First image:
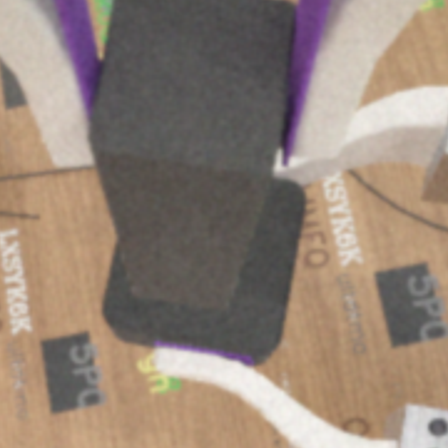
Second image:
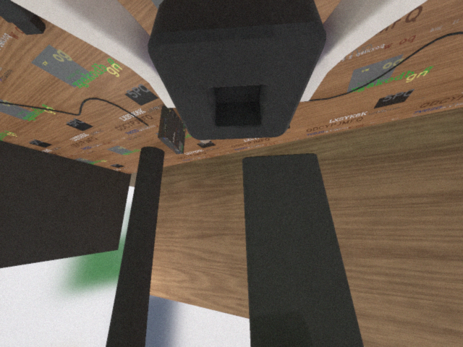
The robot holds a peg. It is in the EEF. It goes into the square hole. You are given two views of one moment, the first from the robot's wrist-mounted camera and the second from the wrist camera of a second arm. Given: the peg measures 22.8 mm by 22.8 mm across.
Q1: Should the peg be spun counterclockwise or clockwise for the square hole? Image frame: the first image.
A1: Clockwise

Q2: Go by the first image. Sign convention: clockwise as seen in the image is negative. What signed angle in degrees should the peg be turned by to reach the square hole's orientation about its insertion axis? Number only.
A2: -2

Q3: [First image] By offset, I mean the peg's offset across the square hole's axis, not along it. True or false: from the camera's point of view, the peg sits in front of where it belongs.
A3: True

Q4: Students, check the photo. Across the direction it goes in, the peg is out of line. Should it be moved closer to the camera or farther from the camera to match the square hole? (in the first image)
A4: Farther

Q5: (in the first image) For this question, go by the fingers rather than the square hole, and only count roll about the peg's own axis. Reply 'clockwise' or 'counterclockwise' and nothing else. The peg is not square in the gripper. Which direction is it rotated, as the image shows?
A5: clockwise

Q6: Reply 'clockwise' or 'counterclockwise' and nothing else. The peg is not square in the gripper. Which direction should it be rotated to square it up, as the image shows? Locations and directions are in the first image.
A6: counterclockwise

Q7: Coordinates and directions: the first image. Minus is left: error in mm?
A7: -2 mm

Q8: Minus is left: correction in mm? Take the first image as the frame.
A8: 2 mm

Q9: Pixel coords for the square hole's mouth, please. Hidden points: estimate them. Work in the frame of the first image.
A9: [196, 251]

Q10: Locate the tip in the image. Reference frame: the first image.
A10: [187, 256]

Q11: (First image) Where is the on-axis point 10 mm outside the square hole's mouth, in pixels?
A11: [197, 237]

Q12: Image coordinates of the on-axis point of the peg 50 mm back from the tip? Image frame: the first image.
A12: [192, 130]

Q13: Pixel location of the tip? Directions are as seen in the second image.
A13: [273, 168]

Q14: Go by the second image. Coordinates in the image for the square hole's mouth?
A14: [238, 110]

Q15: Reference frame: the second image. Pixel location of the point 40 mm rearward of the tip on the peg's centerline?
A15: [290, 301]

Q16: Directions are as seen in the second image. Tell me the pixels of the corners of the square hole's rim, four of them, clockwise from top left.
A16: [206, 88], [269, 85], [261, 126], [215, 128]

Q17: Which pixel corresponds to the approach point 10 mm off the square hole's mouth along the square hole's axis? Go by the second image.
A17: [238, 129]

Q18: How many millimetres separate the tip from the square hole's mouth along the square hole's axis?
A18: 28 mm

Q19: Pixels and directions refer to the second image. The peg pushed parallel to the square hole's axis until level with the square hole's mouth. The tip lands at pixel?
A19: [266, 109]

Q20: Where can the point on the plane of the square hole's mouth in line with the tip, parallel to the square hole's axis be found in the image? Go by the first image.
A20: [186, 292]
